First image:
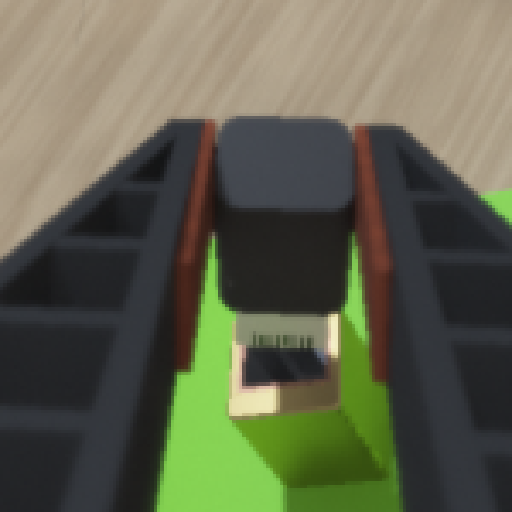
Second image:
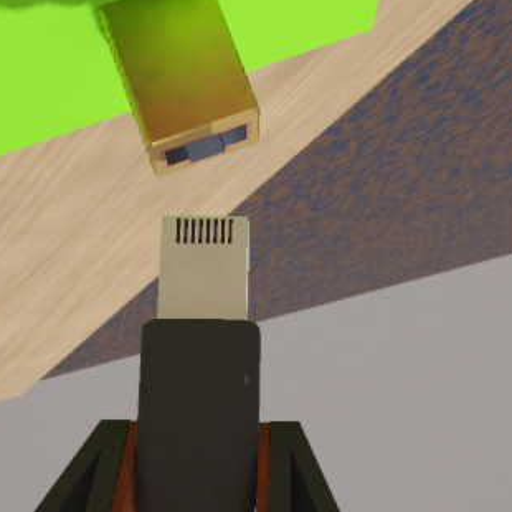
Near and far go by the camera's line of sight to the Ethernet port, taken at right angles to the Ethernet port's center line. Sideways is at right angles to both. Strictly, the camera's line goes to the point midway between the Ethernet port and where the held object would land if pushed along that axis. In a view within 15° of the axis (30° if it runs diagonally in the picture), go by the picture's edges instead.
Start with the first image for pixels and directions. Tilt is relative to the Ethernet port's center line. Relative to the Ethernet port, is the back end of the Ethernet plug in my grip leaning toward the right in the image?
Yes

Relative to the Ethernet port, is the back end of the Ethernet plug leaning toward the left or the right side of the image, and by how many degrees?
Toward the right side, 14.6 degrees

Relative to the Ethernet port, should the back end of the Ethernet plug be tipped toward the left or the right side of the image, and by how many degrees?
Toward the left side, 14.6 degrees

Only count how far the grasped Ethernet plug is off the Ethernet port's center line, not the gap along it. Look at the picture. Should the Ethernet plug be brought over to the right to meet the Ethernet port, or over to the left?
left

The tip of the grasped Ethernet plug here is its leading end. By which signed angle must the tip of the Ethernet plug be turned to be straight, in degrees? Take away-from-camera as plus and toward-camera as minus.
-16.2°

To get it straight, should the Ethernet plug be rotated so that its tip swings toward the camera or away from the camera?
Toward the camera

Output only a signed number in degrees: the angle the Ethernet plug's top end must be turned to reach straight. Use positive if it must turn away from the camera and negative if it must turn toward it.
16.2

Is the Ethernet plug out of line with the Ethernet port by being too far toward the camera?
Yes

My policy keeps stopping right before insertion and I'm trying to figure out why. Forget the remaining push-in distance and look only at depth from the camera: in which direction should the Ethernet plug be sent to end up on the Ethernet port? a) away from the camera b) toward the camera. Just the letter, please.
a
